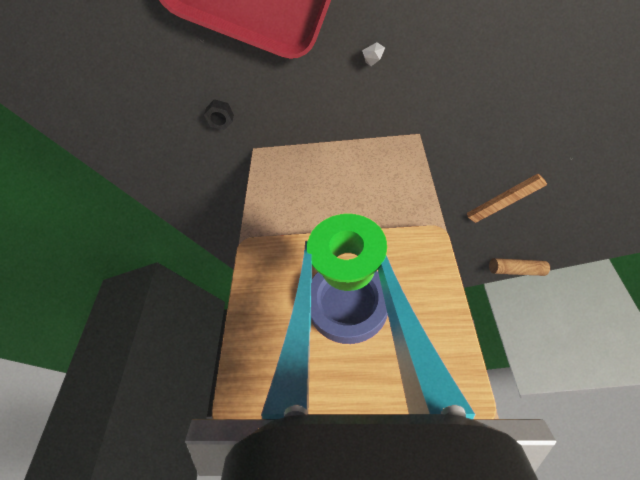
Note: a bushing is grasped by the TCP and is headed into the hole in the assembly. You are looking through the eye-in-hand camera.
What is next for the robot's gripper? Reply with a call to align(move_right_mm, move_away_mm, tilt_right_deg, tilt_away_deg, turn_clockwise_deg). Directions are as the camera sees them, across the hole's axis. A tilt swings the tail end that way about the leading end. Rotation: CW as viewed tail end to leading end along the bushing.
align(-1.2, -1.1, 0, 0, 0)
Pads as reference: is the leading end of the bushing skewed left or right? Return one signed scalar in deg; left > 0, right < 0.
-5.9
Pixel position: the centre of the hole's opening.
[347, 295]
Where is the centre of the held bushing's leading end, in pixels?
[347, 266]
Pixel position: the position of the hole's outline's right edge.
[374, 294]
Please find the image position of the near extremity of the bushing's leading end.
[349, 290]
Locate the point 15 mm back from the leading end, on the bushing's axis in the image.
[346, 250]
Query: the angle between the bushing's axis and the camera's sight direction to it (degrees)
30.5°
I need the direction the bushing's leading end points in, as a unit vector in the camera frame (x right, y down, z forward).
[0.10, 0.57, 0.82]
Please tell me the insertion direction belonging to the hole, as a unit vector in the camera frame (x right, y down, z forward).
[0.10, 0.57, 0.82]
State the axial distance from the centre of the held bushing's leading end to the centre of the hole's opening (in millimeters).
30.8 mm
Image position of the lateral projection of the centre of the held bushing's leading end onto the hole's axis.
[345, 268]
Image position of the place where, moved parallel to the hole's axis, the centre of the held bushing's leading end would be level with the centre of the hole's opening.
[349, 294]
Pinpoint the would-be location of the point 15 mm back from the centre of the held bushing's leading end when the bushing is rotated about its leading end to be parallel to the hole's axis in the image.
[346, 250]
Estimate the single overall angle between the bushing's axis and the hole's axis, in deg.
0.0°
